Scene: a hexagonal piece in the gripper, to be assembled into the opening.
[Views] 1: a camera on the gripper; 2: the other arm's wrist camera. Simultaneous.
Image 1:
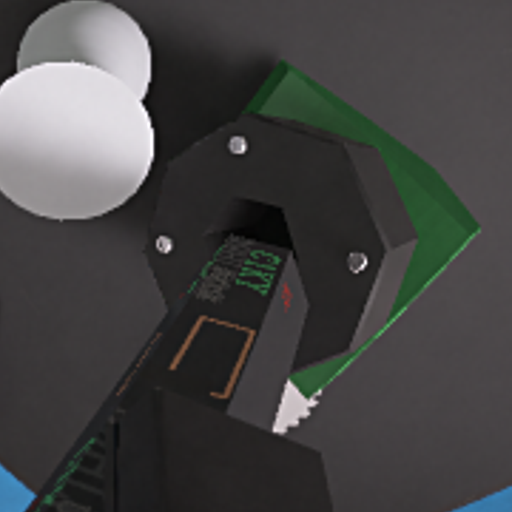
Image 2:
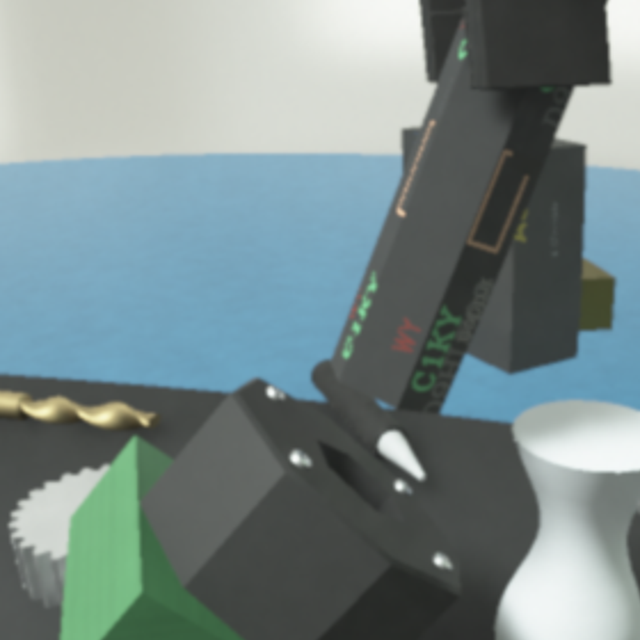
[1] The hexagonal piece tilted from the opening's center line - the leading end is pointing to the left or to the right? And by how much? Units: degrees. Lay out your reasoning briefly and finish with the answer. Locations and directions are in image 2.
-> Leading end at (384, 387)
50 mm back along its center line: (477, 155)
If it were straight, that would be at (550, 202)
The difference has a component of 83.5 px to the left
At about 5.21 px/mm, that's 83.5 / 5.21 = 16.0 mm
Its tail end leans asin(16.0 / 50) = 19° that way, so its leading end points to the right
Answer: Right, 19°
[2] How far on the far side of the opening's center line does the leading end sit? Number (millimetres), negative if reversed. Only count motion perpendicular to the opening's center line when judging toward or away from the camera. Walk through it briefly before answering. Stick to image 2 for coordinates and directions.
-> Image 2: leading end at (384, 387), opening at (361, 481)
Image 1: leading end at (250, 289), opening at (249, 247)
Let g be the gap along the axis, d the offset away from image 2's camera, and s the offset to the right in image 2
s ≈ -9.4 mm
In image 2 it looks 17.0 mm out along the axis: 0.98 g + 0.22 d + 0.01 s = 17.0
In image 1 it looks 1.7 mm out along the axis: 0.46 g + 0.88 d + 0.11 s = 1.7
Solving: g = 19.0 mm, d = -6.8 mm
Answer: -6.8
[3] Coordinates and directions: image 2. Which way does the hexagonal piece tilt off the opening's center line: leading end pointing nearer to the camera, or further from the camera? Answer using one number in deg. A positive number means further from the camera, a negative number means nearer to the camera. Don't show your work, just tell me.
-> +8
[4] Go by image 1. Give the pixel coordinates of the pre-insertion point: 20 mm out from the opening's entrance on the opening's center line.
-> (207, 257)
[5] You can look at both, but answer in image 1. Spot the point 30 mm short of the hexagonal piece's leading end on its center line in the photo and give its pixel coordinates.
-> (214, 364)
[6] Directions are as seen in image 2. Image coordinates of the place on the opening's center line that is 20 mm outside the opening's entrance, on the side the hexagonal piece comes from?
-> (424, 411)
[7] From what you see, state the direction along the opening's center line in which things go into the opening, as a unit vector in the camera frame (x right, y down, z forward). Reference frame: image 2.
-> [-0.63, 0.70, 0.34]
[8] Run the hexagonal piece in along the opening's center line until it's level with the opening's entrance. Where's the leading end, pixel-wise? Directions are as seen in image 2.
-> (323, 455)
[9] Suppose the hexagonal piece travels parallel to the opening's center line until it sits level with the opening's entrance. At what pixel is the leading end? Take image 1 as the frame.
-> (286, 276)
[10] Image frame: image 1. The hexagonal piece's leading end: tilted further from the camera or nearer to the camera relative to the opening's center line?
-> Further
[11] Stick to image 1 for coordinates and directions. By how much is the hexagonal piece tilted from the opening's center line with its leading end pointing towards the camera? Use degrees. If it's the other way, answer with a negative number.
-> -9
